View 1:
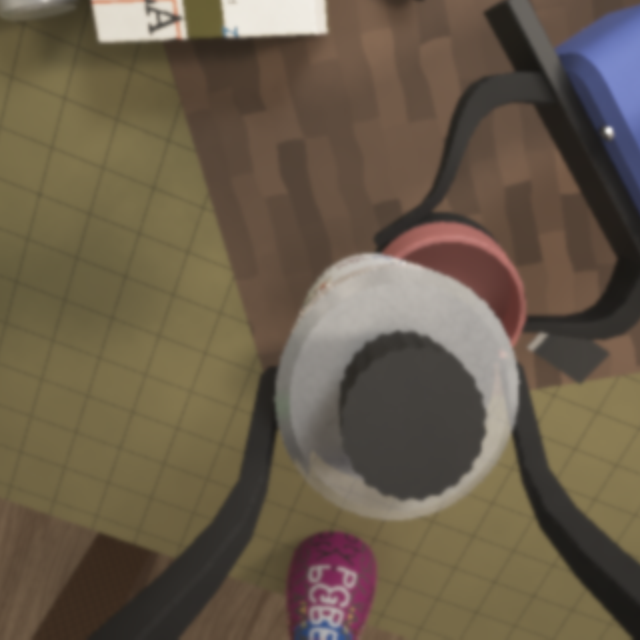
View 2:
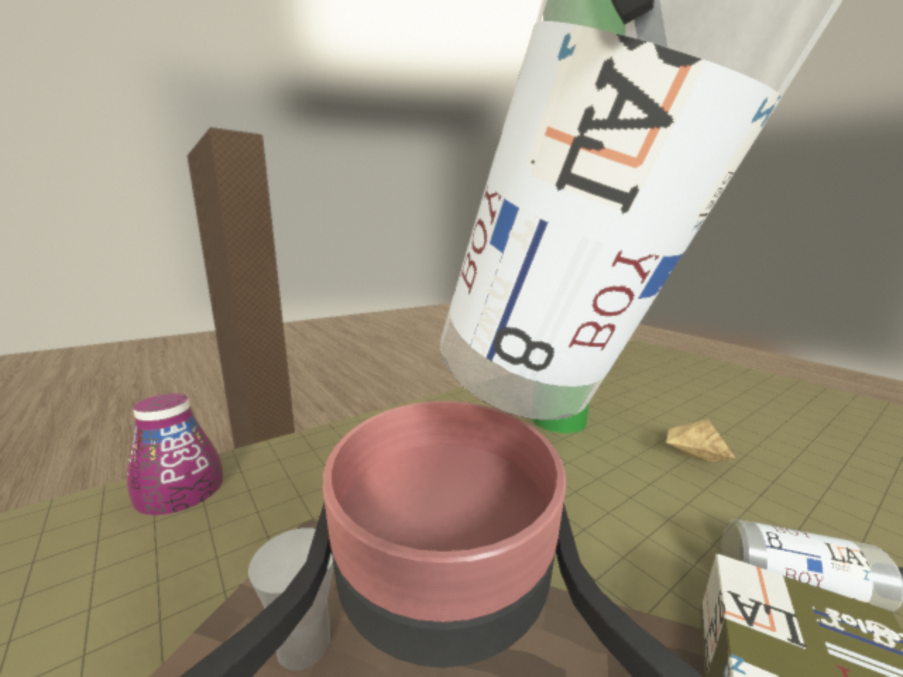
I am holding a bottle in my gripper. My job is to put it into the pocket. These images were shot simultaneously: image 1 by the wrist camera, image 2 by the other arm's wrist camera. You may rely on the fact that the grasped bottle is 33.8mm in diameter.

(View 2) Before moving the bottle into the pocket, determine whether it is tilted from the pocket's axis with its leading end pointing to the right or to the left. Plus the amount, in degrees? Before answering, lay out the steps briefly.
Leading end at (513, 368)
50 mm back along its center line: (629, 108)
If it were straight, that would be at (535, 100)
The difference has a component of 83.7 px to the right
At about 6.47 px/mm, that's 83.7 / 6.47 = 12.9 mm
Its rear end leans asin(12.9 / 50) = 15° that way, so its leading end points to the left
Answer: 15° left
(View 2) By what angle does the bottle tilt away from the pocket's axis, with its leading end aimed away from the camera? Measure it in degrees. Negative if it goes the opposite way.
+12
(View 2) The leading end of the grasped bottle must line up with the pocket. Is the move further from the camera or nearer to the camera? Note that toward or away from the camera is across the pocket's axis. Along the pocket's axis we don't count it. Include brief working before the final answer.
View 2: leading end at (513, 368), pocket at (445, 458)
View 1: leading end at (368, 320), pocket at (447, 312)
Let g be the gap along the axis, d the offset away from view 2's camera, and s the offset to the right in view 2
s ≈ 12.8 mm
In view 2 it looks 19.1 mm out along the axis: 0.79 g + 0.61 d - 0.06 s = 19.1
In view 1 it looks -19.9 mm across the axis (right is positive): -0.99 d - 0.16 s = -19.9
Solving: g = 11.2 mm, d = 18.0 mm
Answer: nearer
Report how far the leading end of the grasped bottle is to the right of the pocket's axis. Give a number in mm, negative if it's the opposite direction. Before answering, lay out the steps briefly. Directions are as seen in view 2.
Leading end at (513, 368), pocket at (445, 458)
Gap along the axis ≈ 11.3 mm
Pushed straight in, it lands at (509, 412)
Its miss has a component of 61.5 px to the right
Scale that way ≈ 4.81 px/mm
Offset = 61.5 / 4.81 = 12.8 mm
Answer: +12.8
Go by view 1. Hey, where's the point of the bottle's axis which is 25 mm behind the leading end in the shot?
(376, 337)
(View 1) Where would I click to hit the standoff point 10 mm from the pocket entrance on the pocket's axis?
(452, 329)
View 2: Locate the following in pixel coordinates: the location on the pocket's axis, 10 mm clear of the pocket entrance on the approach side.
(445, 413)
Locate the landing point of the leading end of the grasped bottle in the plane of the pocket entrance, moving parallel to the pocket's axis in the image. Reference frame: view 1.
(369, 301)
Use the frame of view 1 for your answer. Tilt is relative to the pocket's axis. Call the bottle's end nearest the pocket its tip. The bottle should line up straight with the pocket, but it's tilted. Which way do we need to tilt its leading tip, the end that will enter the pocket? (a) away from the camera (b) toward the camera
b
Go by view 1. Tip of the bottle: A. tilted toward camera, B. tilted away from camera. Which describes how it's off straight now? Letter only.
B
